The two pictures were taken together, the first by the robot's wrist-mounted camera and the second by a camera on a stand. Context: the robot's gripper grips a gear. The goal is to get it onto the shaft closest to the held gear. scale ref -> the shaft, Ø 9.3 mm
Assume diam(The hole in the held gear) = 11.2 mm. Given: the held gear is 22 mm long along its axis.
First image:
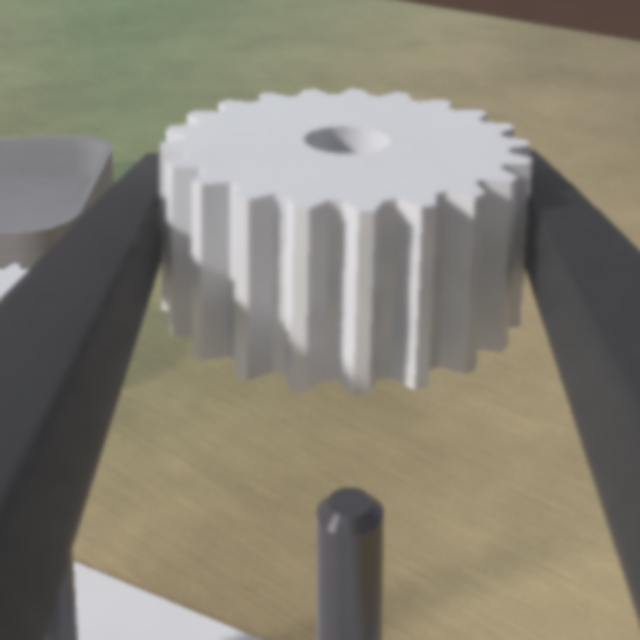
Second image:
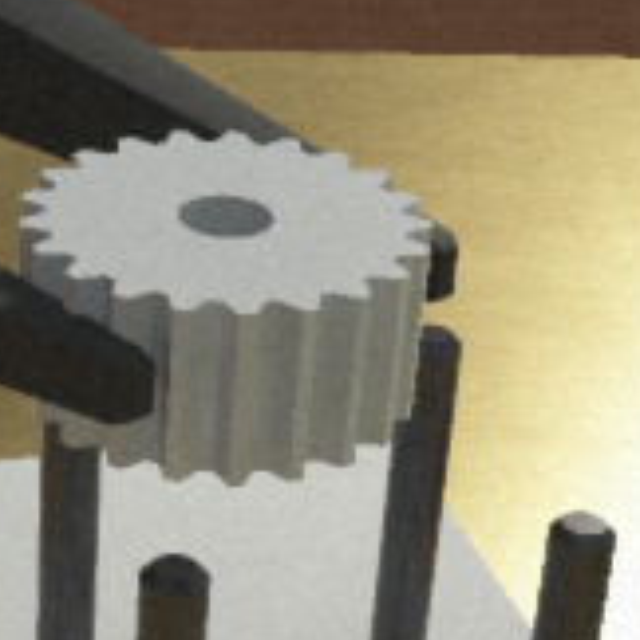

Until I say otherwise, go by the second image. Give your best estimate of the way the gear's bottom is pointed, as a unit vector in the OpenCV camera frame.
[-0.04, 0.84, 0.54]
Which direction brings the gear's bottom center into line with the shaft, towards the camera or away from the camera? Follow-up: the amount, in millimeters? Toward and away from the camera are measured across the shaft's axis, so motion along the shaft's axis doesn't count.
Away, 2.1 mm
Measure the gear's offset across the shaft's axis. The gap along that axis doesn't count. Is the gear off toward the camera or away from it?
toward
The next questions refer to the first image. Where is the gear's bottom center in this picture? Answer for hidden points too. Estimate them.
(342, 296)
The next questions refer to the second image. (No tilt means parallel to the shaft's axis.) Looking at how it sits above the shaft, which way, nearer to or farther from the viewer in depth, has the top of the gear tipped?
Toward the viewer
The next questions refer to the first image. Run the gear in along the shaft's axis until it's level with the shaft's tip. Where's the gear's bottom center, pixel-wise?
(342, 482)
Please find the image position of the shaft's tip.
(350, 501)
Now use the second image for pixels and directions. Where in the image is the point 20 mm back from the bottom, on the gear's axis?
(224, 231)
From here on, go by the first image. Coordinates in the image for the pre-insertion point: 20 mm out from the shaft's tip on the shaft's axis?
(350, 369)
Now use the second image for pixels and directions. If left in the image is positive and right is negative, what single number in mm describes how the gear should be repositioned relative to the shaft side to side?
+3.6 mm
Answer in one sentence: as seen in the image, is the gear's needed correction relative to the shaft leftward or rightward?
Its needed correction is leftward.
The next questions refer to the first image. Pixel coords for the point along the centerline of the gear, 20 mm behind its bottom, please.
(346, 153)
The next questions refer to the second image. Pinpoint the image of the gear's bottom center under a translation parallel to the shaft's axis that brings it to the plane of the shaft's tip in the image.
(202, 576)
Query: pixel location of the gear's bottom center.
(215, 380)
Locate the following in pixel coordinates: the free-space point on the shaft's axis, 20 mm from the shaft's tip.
(182, 430)
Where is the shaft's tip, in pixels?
(175, 566)
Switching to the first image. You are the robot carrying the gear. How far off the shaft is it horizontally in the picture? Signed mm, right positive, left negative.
-1.1 mm
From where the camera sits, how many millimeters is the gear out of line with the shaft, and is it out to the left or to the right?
1.1 mm, to the left
